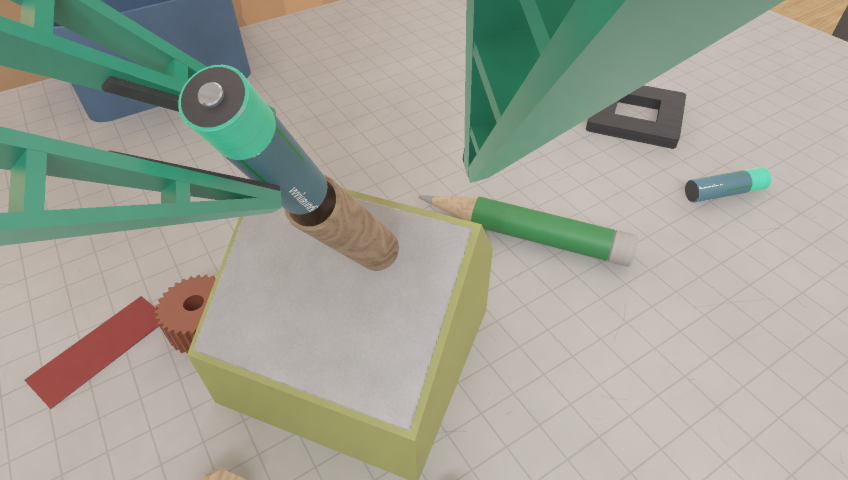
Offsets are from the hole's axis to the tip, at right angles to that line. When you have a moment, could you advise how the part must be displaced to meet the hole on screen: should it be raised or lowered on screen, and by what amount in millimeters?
Lowered, 2 mm
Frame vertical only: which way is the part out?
Toward the top
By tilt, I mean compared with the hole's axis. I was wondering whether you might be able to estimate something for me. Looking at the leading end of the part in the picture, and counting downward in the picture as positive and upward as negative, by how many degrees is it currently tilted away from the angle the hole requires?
+3°
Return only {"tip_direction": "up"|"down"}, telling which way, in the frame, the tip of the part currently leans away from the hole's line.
{"tip_direction": "down"}
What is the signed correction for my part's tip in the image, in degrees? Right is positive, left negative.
4°
